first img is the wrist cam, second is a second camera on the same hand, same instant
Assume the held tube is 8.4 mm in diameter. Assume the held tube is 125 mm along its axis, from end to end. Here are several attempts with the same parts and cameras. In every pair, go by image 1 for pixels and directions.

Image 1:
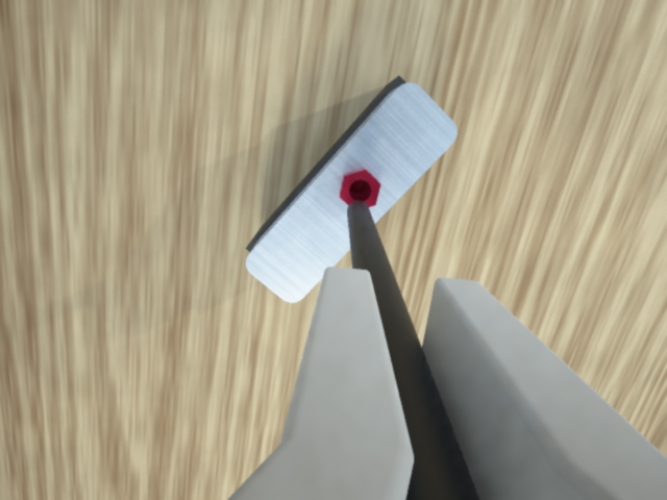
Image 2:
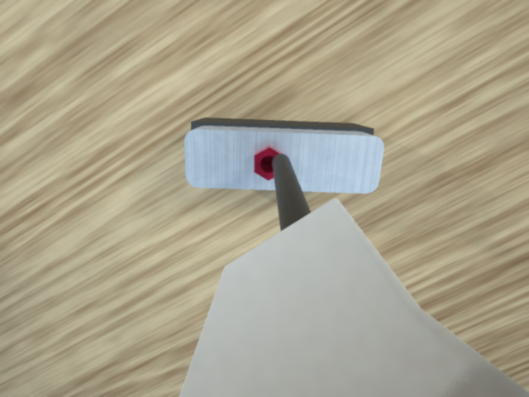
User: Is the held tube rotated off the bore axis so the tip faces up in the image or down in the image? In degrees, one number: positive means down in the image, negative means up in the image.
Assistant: 0
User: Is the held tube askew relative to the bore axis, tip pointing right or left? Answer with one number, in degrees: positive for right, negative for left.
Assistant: 1
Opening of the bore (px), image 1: [360, 190]
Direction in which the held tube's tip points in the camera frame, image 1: [0.01, -0.30, 0.96]
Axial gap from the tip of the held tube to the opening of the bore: 10.7 mm

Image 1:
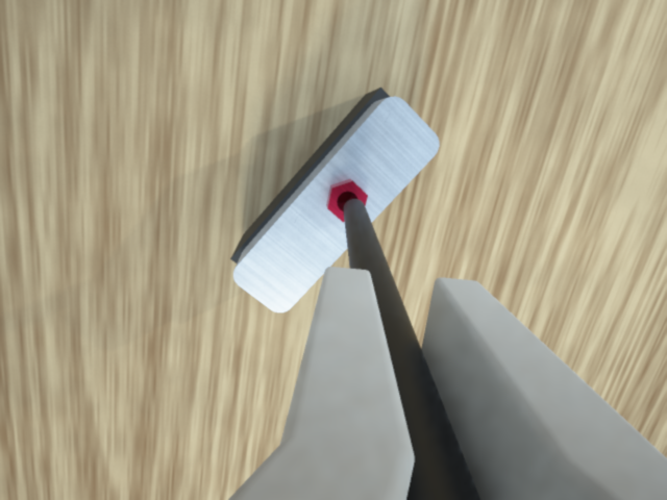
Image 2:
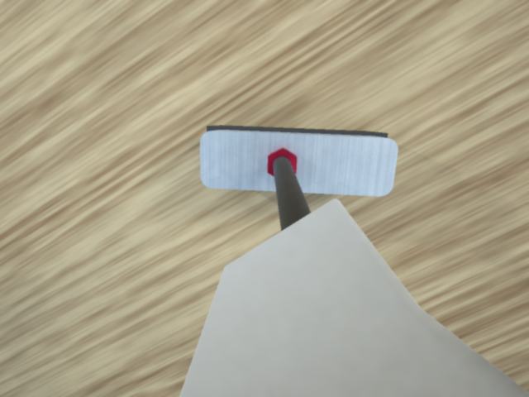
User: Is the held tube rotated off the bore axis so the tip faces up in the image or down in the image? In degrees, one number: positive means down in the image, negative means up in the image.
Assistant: 0
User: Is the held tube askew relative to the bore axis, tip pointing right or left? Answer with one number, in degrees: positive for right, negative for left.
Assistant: 5
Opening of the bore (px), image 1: [347, 202]
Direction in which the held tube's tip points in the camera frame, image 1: [0.00, -0.30, 0.95]
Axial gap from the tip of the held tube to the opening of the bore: 12.3 mm

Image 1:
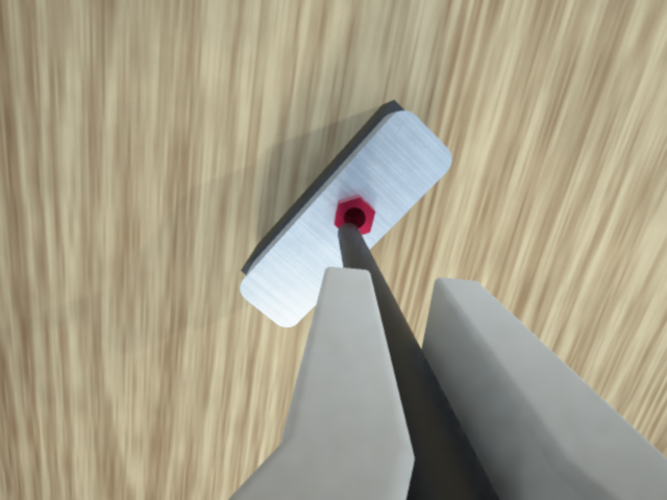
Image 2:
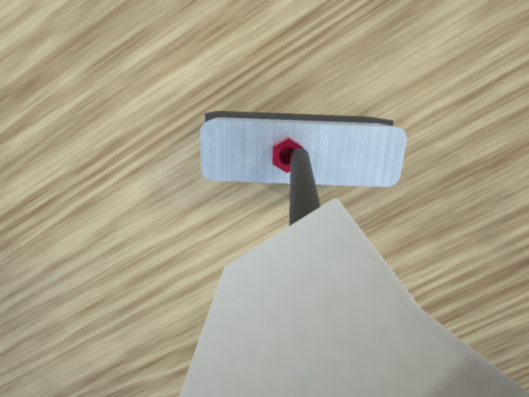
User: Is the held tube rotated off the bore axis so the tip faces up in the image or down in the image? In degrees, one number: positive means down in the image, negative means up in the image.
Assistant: 5
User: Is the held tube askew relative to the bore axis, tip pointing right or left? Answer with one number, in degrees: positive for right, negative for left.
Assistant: -1
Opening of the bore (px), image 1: [354, 218]
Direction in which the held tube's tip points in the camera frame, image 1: [-0.02, -0.21, 0.98]
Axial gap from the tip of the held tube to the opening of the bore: 7.1 mm
